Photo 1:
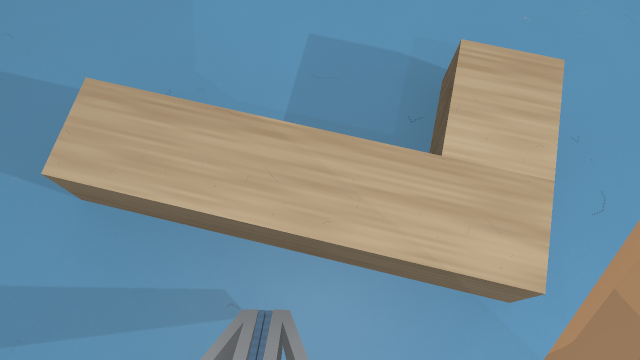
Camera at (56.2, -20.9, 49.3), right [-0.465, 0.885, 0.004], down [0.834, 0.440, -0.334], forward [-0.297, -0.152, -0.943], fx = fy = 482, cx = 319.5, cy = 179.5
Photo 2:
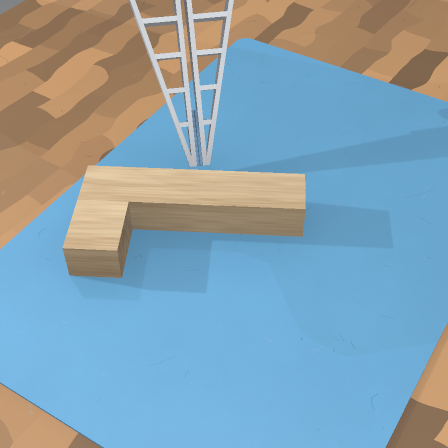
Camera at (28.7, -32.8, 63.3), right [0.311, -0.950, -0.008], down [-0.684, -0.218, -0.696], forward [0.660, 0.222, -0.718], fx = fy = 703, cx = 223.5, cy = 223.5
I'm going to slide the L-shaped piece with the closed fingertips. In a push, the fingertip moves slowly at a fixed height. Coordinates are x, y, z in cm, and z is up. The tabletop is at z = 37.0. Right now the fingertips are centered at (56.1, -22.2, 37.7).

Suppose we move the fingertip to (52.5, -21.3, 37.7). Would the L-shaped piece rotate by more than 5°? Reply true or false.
true

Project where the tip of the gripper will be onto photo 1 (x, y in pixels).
(372, 204)

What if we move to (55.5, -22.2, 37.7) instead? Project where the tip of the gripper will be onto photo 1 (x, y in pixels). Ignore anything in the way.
(279, 295)

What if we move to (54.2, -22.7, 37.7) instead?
(287, 237)
